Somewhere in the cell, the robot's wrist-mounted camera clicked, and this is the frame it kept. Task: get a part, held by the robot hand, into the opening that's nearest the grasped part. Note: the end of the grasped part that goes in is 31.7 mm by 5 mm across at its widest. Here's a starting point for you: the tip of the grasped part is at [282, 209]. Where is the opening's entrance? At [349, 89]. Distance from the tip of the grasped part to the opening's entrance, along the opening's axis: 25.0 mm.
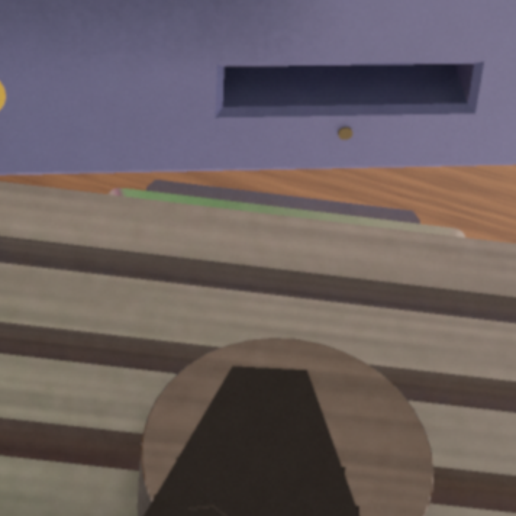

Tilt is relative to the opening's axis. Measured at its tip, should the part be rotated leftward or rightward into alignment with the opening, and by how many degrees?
Leftward, 10°
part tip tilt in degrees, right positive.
10
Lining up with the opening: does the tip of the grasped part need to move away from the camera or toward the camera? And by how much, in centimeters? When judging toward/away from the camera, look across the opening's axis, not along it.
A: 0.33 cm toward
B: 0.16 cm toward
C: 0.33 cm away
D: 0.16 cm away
C
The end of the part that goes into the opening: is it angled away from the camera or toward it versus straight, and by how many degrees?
Toward the camera, 4°
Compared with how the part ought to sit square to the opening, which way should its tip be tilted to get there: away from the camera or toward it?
Away from the camera
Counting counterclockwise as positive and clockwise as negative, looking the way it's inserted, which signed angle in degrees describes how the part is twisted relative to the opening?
-4°
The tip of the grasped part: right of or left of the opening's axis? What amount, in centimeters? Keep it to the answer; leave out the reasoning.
1.09 cm left
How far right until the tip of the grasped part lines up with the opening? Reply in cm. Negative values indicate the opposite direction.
1.09
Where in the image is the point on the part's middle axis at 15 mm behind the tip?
[274, 308]
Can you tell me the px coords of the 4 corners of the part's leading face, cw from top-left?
[154, 179], [413, 210], [405, 238], [152, 207]
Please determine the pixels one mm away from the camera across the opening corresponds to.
6.1
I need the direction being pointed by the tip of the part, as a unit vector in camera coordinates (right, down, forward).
[0.05, -0.70, 0.71]
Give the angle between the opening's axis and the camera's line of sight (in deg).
37
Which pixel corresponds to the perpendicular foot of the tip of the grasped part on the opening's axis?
[377, 212]
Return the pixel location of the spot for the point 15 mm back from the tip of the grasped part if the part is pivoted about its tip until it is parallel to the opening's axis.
[295, 298]
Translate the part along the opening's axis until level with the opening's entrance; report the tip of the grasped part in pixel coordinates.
[263, 85]
